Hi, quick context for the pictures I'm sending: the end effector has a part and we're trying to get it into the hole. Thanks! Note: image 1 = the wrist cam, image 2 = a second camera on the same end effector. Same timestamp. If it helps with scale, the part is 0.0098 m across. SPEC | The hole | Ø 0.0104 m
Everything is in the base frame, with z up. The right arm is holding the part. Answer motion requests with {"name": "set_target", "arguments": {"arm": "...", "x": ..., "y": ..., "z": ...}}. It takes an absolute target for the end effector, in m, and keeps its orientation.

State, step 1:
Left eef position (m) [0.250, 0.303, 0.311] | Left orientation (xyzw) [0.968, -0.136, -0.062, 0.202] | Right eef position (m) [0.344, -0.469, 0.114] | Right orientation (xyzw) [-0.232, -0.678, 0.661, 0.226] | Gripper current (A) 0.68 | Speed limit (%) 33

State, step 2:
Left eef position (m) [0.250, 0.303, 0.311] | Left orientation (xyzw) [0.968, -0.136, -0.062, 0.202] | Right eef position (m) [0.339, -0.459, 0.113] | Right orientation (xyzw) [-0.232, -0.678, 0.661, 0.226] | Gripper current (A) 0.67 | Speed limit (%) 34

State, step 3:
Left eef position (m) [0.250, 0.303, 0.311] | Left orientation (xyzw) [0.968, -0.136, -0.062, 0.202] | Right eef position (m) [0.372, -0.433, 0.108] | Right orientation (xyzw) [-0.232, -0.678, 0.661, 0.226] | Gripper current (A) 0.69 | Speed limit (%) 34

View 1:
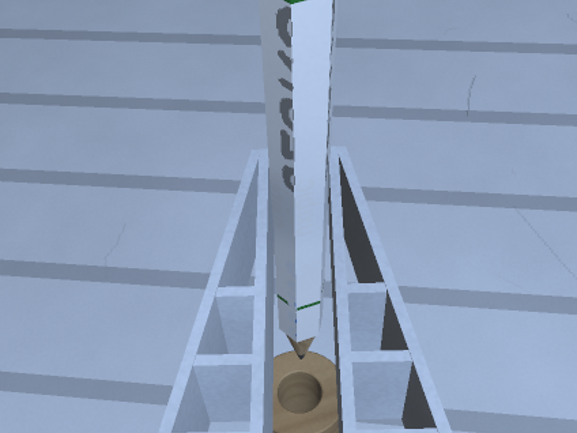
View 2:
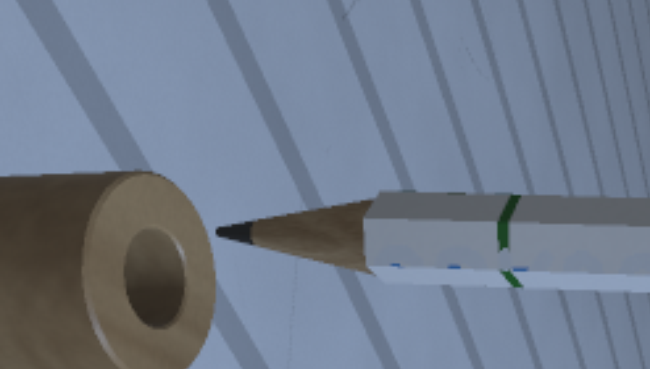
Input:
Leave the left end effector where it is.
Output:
{"name": "set_target", "arguments": {"arm": "left", "x": 0.250, "y": 0.303, "z": 0.311}}
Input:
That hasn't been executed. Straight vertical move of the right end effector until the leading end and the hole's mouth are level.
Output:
{"name": "set_target", "arguments": {"arm": "right", "x": 0.372, "y": -0.433, "z": 0.104}}
